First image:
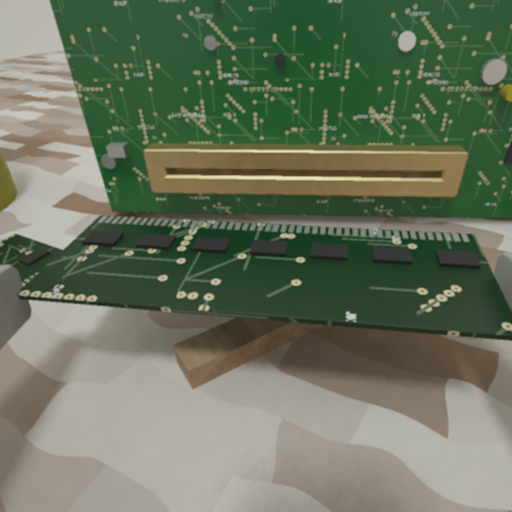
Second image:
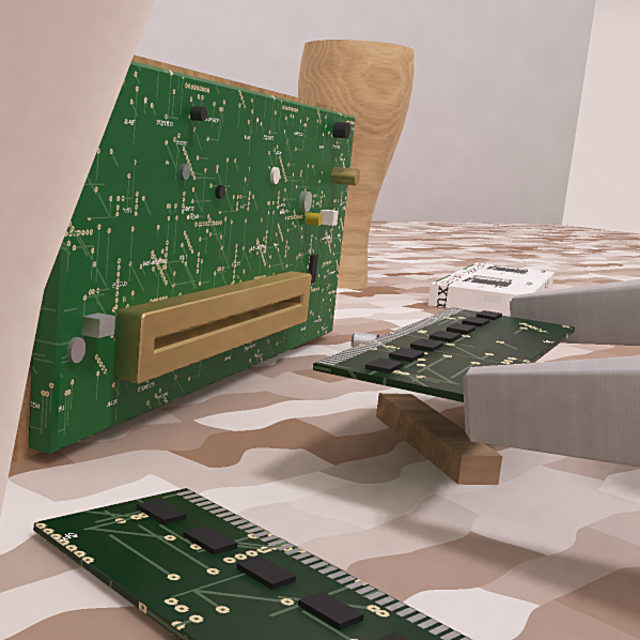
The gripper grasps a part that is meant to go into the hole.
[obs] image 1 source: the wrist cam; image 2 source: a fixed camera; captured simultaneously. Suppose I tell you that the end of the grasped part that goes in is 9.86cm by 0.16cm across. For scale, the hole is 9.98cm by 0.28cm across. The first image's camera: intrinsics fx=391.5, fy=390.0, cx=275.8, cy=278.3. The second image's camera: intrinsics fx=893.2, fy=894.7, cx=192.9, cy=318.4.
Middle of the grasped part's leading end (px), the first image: [274, 226]
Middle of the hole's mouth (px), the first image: [301, 174]
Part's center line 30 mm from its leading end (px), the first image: [251, 299]
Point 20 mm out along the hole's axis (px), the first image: [300, 198]
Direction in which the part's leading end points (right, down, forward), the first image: [0.15, -0.60, 0.78]
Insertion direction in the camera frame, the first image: [0.06, -0.60, 0.79]
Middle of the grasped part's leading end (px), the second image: [394, 333]
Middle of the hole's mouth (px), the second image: [241, 318]
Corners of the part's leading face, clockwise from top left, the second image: [318, 360], [449, 308], [448, 313], [317, 368]
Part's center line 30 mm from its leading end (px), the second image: [515, 354]
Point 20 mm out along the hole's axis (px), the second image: [307, 329]
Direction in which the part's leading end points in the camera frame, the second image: [-0.84, -0.16, 0.52]
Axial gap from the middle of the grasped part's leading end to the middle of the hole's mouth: 4.6 cm
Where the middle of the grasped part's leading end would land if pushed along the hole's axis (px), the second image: [233, 307]
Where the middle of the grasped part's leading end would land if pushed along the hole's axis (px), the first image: [282, 162]
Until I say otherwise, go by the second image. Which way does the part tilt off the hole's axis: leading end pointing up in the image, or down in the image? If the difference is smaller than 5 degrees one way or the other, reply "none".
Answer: none
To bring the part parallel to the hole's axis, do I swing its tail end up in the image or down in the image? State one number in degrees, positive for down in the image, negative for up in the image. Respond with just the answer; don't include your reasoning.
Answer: -1
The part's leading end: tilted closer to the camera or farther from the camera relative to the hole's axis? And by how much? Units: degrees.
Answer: Farther, 5 degrees
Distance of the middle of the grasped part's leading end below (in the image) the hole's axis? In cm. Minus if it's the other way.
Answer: -0.3
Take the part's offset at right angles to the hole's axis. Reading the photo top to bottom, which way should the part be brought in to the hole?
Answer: Toward the bottom
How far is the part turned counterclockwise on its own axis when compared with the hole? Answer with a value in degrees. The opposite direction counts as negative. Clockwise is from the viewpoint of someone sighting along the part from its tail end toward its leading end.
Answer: +1
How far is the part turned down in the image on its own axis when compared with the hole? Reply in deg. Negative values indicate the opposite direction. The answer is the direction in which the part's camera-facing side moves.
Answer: +1
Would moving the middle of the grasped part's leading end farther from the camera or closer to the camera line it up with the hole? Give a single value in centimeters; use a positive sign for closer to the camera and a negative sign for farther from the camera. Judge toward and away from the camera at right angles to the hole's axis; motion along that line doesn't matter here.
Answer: -0.7
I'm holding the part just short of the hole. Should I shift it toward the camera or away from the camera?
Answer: I should shift it away from the camera.
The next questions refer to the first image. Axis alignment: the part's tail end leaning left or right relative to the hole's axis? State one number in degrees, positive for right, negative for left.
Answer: -5
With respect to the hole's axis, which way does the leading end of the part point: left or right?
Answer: Right
